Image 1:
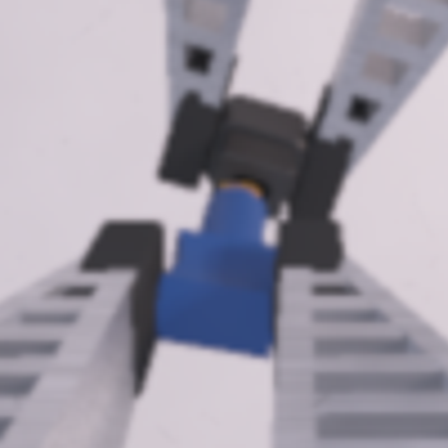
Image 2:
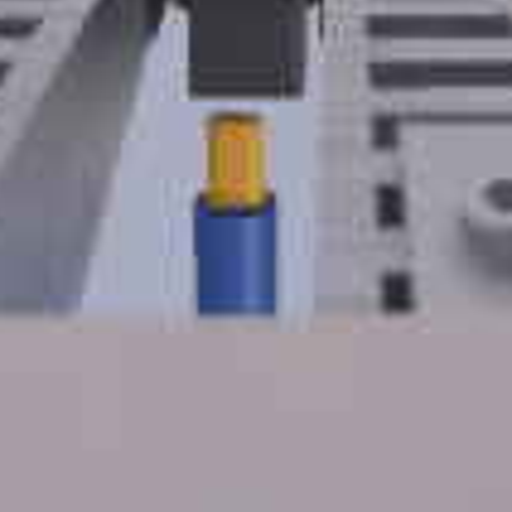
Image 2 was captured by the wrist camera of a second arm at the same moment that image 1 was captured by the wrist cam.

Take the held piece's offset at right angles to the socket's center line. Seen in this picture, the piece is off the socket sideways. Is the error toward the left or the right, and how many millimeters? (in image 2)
Toward the left, 1.5 mm
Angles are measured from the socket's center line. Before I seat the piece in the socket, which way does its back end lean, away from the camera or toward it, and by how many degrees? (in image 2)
Toward the camera, by 6 degrees.
